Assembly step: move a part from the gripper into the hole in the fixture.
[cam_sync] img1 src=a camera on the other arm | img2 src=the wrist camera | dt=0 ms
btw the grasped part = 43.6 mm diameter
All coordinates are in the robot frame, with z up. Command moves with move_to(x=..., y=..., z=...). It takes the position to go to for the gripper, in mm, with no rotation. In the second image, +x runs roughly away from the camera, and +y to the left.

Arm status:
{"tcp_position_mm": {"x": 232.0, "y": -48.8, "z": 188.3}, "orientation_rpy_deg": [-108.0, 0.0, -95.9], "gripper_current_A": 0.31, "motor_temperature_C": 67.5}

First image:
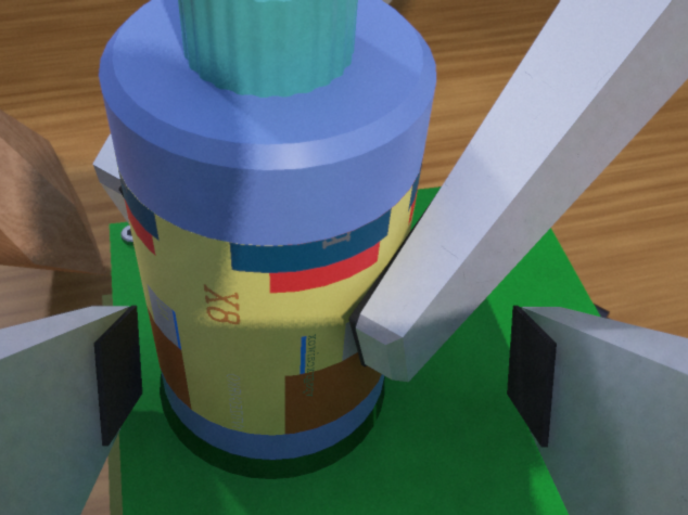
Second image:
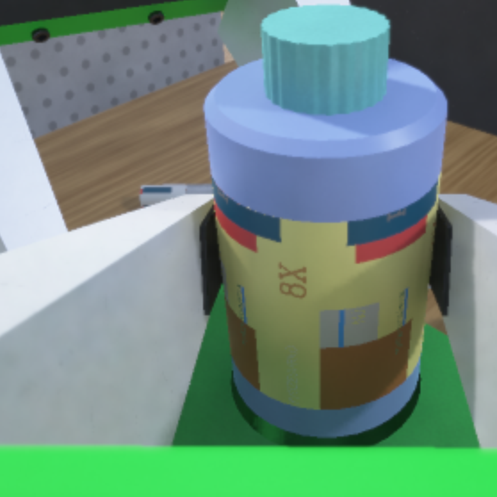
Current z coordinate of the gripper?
188.3 mm
